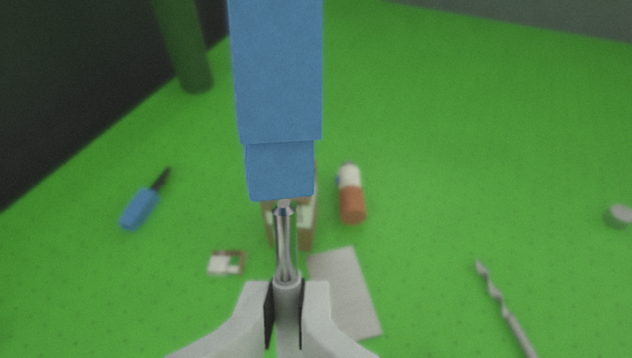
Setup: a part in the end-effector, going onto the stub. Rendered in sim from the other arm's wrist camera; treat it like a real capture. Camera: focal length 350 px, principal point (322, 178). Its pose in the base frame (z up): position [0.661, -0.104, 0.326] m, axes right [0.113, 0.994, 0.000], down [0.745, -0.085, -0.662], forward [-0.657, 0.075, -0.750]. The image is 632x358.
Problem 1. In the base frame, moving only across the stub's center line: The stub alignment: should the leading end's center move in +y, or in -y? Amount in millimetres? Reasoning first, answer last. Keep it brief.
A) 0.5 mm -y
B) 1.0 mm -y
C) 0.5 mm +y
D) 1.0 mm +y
Move right ≈ 1.2 mm, along [0.00, 1.00, -0.06]
Move away from the camera ≈ 8.0 mm, along [-0.89, -0.03, -0.46]
y: 1.2 × 1.0 + 8.0 × -0.03 = 1.0 mm
Final answer: D
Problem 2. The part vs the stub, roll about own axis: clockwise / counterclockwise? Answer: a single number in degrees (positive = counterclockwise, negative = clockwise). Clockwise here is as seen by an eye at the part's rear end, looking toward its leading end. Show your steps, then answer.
Across its leading end, its midline runs from (247, 188) to (307, 183)
Matched to the stub, that would run from (248, 185) to (307, 185)
So it's rolled about 15° counterclockwise
Final answer: +15
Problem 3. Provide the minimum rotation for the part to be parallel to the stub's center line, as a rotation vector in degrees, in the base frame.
[0, 1, 0]
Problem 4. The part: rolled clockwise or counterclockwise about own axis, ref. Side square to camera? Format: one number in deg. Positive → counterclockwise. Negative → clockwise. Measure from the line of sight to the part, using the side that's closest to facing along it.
+7
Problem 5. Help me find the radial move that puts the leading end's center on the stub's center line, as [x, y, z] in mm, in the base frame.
[-7.1, 1.0, -3.8]
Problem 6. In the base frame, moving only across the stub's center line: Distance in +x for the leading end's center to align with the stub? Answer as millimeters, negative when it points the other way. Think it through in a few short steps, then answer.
Move right ≈ 1.2 mm, along [0.00, 1.00, -0.06]
Move away from the camera ≈ 8.0 mm, along [-0.89, -0.03, -0.46]
x: 1.2 × 0.0 + 8.0 × -0.89 = -7.1 mm
Final answer: -7.1
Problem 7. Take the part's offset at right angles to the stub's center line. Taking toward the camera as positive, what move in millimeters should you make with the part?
-8.0 mm
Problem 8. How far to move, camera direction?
8.0 mm away from the camera.
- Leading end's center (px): (277, 185)
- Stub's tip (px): (283, 203)
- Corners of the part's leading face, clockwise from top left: (245, 176), (300, 172), (315, 196), (250, 202)
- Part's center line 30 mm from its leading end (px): (272, 43)
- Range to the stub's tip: 9.1 cm
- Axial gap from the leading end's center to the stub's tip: 8.0 mm
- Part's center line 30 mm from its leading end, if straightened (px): (271, 43)
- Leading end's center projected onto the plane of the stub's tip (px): (279, 217)
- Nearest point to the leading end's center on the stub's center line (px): (282, 173)
